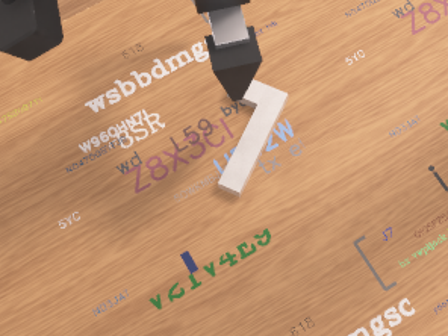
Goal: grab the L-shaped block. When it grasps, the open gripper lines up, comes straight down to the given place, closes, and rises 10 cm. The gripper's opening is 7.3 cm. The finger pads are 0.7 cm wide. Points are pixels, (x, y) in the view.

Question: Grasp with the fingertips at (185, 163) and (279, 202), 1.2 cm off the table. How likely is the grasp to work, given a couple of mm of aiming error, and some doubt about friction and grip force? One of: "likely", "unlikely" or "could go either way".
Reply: could go either way
